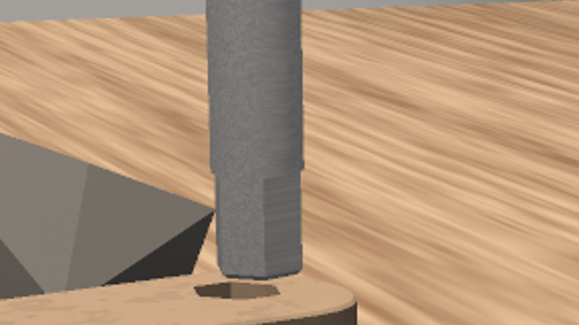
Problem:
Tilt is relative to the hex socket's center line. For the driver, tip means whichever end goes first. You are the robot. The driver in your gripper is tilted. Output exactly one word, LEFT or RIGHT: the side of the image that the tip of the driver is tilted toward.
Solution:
RIGHT

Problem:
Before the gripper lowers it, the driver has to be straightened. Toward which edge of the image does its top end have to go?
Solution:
Right

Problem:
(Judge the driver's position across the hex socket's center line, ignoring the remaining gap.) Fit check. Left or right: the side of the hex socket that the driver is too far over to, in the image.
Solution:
Right

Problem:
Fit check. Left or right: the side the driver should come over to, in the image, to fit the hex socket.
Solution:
Left

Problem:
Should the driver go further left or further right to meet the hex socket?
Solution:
left
